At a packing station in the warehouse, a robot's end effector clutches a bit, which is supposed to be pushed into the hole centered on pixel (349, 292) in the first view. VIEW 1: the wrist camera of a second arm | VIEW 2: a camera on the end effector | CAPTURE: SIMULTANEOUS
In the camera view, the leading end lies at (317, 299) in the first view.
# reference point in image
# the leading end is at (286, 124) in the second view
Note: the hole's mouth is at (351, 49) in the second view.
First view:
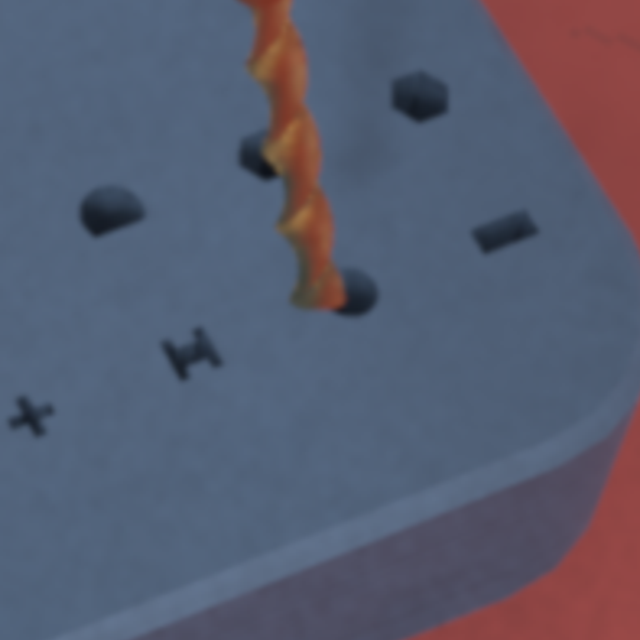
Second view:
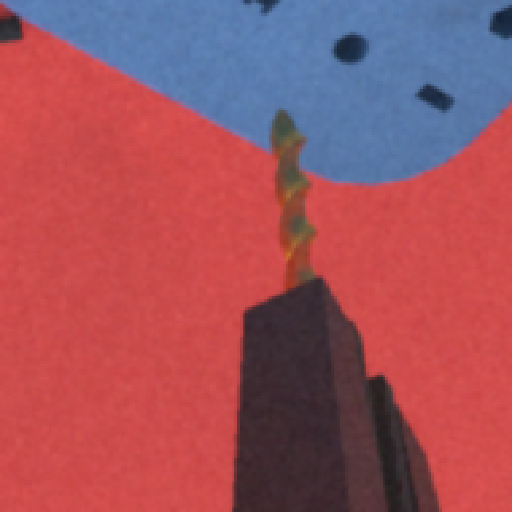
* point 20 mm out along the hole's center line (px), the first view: (394, 115)
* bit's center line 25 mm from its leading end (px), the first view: (275, 61)
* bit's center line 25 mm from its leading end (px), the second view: (302, 269)
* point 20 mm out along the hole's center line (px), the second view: (387, 185)
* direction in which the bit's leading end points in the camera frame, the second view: [-0.01, -0.38, 0.92]
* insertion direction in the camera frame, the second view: [-0.10, -0.55, 0.83]
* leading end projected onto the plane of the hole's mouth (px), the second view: (271, 53)
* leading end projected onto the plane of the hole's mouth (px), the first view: (295, 388)
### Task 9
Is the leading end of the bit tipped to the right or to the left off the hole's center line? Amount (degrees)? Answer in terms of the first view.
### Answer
right, 12°
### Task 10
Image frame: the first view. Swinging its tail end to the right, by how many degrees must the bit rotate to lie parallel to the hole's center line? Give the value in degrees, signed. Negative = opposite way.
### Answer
12
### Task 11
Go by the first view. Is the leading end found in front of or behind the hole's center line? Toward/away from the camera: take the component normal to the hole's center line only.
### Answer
in front
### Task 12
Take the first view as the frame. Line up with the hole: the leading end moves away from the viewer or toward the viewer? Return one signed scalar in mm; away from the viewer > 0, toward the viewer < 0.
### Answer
7.4
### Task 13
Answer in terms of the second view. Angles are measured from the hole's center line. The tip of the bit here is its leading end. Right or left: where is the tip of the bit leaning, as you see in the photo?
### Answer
right
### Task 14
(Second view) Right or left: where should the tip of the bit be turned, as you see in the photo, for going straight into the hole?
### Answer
left
